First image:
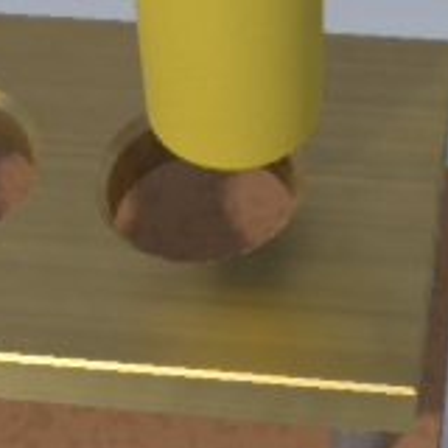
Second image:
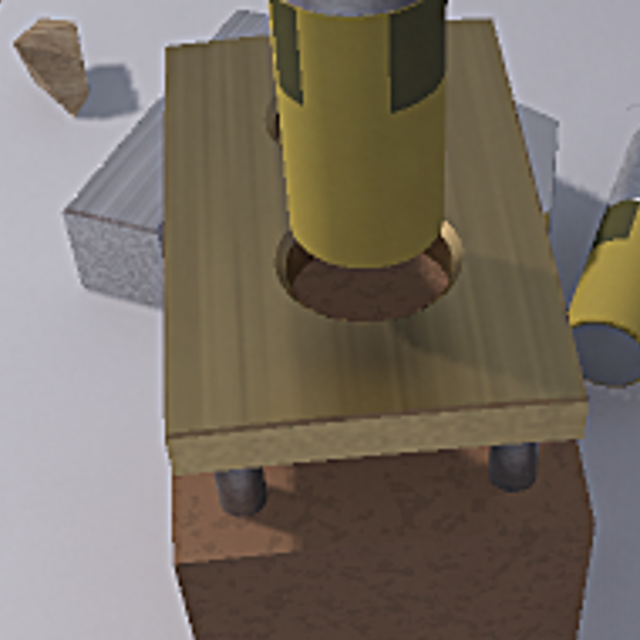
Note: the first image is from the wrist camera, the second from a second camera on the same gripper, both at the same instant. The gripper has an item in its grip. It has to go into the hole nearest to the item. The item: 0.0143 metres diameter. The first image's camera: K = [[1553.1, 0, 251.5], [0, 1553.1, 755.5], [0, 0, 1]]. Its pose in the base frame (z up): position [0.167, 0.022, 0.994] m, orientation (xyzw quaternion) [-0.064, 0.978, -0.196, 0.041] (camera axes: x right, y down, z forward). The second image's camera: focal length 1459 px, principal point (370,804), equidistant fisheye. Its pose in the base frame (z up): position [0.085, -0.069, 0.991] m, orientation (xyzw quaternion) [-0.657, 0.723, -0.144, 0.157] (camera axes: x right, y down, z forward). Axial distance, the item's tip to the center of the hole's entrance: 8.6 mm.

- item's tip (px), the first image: (234,105)
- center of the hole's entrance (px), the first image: (199,178)
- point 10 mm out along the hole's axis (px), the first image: (189,87)
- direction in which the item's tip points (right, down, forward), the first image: [0.03, 0.39, 0.92]
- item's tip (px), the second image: (367,217)
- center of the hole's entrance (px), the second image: (368,256)
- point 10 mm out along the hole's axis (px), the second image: (364,181)
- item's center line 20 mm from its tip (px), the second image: (359,50)
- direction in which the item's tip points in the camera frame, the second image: [0.03, 0.39, 0.92]
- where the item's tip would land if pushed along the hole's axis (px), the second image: (370,281)
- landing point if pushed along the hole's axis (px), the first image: (241,182)

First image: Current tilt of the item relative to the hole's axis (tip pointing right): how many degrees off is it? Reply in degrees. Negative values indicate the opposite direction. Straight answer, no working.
-2

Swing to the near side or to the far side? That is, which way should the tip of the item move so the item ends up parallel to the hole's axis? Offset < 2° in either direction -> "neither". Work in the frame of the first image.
neither

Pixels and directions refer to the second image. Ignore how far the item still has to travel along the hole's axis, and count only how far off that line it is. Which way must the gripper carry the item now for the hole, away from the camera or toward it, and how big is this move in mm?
Away from the camera, 4 mm.

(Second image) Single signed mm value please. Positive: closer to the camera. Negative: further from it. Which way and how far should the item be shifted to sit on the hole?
-4
